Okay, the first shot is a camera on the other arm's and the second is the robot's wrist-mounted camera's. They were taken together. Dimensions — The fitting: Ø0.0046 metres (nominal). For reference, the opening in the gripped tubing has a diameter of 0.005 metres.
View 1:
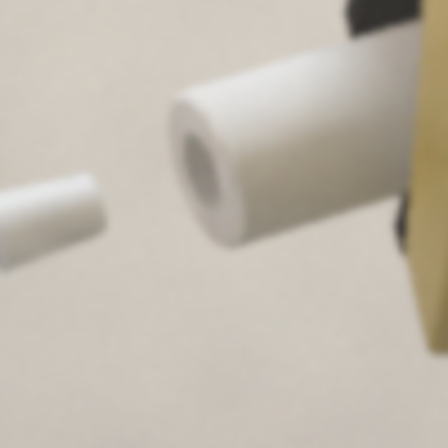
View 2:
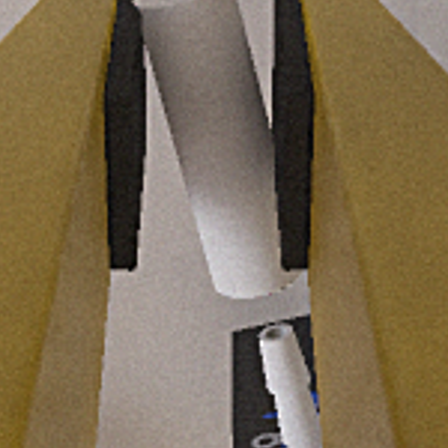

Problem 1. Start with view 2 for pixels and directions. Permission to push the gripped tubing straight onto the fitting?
Yes. It's lined up and straight, so slide it straight on.
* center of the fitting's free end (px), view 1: [94, 204]
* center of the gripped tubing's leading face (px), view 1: [201, 172]
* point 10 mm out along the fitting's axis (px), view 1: [251, 156]
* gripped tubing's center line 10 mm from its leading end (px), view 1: [356, 124]
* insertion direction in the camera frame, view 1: [-0.95, 0.28, -0.17]
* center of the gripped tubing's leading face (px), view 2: [260, 276]
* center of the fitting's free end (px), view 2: [275, 332]
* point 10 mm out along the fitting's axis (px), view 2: [253, 249]
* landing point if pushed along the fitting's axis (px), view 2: [275, 332]
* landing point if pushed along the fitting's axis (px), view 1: [94, 205]
